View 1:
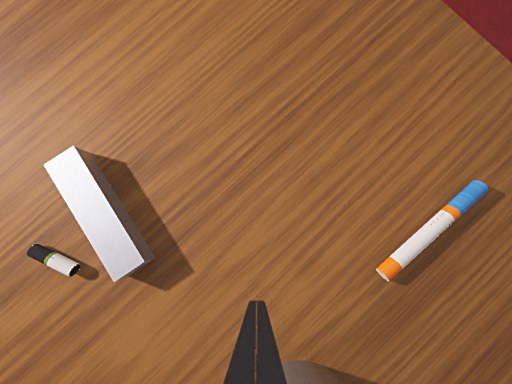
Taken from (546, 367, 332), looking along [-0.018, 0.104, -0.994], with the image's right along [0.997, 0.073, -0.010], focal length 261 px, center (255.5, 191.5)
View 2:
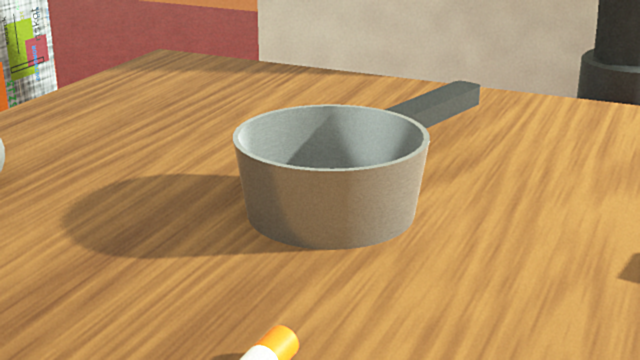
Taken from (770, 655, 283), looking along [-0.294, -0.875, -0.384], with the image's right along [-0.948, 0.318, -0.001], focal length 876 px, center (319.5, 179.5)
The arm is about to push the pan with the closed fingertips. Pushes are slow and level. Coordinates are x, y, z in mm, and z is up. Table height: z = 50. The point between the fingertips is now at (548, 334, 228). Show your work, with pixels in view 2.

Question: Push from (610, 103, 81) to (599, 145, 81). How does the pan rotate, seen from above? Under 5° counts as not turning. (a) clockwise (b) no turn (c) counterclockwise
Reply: Center of mass: (338, 178)
Path: (284, 131) to (319, 149)
Looking along the push, its line passes 2 mm left of the center of mass.
That leaves almost no lever to turn it.
Answer: b
